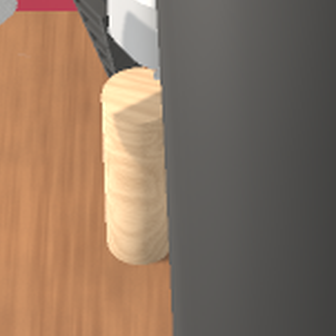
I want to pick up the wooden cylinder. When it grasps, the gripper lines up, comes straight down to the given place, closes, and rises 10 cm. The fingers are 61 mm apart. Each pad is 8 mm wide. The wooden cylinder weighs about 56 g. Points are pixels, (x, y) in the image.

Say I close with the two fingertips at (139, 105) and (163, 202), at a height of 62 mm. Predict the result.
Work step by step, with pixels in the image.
Way in: clear.
The fingers overlap it by 45 mm from their tips.
Width at the pads: 33 mm
Once gripped, the pads press on it head-on.
Weight: about 56 g
Center of mass: (139, 170), 7 mm horizontally from the middle of where it's gripped
The pads can hold that.
Answer: It's held firmly, and lifts cleanly.
